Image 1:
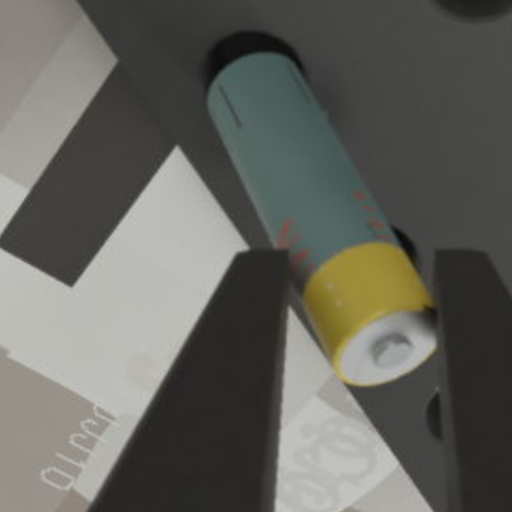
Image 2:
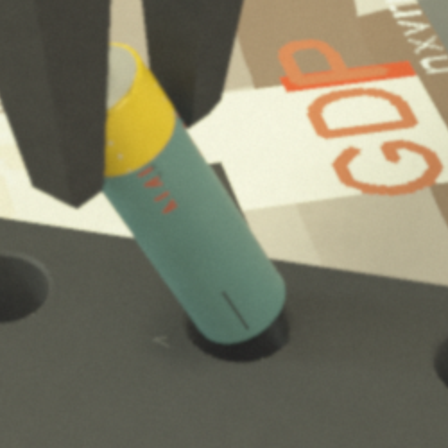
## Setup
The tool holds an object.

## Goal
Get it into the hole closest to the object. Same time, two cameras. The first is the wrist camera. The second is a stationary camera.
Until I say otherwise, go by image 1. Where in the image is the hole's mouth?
[253, 81]
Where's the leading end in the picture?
[253, 91]
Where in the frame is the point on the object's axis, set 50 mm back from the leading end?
[390, 348]
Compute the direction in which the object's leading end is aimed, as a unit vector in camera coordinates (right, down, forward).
[-0.38, -0.67, 0.64]
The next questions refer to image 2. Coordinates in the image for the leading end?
[241, 304]
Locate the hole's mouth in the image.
[238, 323]
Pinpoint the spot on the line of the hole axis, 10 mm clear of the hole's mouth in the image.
[242, 273]
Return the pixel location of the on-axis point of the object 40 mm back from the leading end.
[124, 131]
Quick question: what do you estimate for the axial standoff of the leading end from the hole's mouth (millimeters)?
4.6 mm
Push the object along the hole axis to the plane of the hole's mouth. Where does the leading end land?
[239, 327]
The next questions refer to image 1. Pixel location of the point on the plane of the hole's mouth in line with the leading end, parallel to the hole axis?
[256, 78]
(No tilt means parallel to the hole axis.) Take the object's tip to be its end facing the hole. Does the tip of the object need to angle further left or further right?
Further right
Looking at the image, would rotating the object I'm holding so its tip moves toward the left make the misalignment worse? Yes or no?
Yes
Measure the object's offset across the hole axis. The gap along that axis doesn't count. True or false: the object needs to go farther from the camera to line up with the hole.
True
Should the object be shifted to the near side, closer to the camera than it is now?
No
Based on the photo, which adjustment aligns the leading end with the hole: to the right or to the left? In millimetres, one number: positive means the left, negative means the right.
0.3
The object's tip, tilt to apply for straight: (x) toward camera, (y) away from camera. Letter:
y
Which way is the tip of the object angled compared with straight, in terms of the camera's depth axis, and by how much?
Toward the camera, 10.5°
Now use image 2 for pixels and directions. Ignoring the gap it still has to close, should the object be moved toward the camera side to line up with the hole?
No
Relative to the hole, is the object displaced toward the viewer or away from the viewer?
Toward the viewer
